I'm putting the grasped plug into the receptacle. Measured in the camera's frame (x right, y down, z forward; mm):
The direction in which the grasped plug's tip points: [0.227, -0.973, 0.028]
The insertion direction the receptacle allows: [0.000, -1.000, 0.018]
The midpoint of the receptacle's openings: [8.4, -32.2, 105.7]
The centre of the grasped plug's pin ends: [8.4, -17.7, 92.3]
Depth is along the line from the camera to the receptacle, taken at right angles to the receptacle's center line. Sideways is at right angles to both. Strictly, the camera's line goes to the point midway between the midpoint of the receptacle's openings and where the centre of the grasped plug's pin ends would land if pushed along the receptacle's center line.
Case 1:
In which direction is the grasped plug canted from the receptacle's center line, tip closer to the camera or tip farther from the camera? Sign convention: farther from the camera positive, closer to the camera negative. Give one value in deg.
+2
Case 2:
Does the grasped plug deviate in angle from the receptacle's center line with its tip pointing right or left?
Right
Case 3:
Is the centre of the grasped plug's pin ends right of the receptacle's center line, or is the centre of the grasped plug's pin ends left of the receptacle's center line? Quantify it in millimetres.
Right, 1.1 mm
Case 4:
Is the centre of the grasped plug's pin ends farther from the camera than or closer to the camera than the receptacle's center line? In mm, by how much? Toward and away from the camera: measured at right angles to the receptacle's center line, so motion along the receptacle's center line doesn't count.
Closer, 13.1 mm
